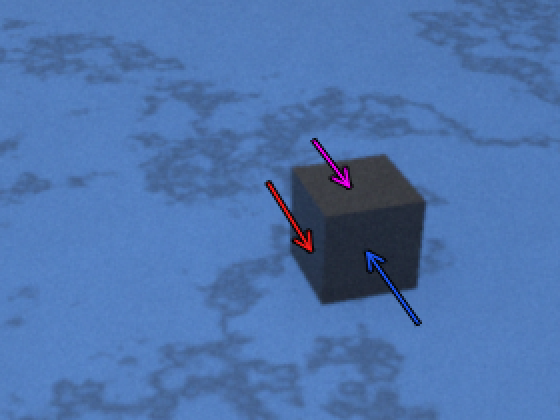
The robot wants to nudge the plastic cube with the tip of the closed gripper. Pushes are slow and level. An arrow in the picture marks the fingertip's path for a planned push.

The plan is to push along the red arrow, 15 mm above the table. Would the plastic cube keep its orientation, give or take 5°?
No.

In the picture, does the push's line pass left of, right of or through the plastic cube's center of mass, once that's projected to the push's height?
Left of it

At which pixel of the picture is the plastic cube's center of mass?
(354, 227)

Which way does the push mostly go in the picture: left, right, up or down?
down
